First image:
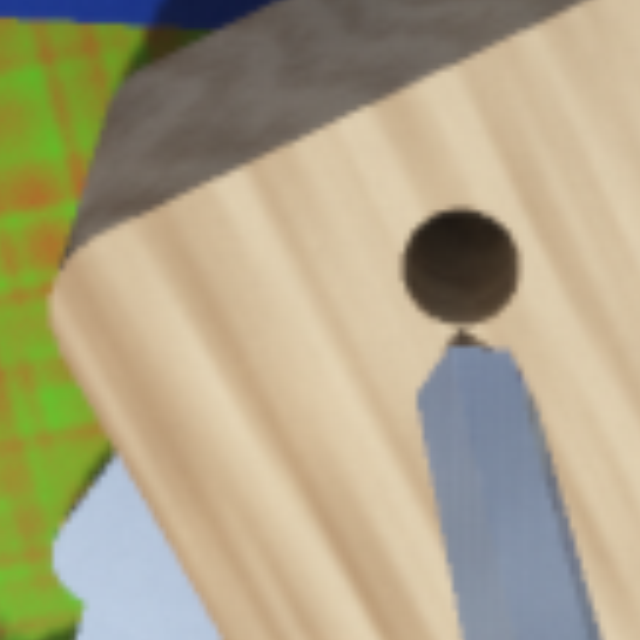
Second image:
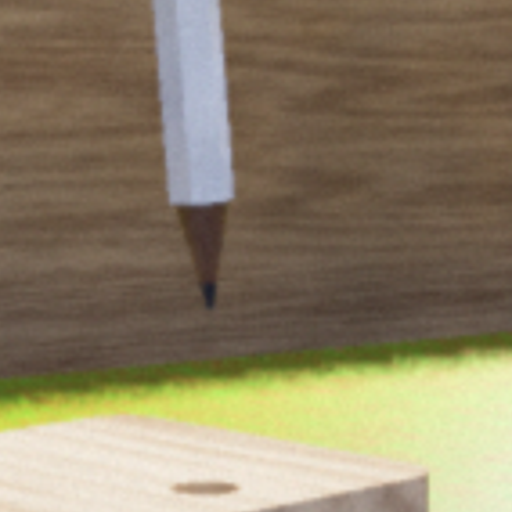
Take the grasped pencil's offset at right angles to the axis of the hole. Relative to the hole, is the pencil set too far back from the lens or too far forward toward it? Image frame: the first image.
Too far forward toward the lens, 3 mm.
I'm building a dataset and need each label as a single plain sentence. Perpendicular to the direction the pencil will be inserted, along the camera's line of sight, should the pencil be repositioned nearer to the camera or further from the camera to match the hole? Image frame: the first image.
It should be repositioned further from the camera.
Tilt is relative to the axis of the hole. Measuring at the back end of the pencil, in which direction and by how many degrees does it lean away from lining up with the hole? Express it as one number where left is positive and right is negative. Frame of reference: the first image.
-4°
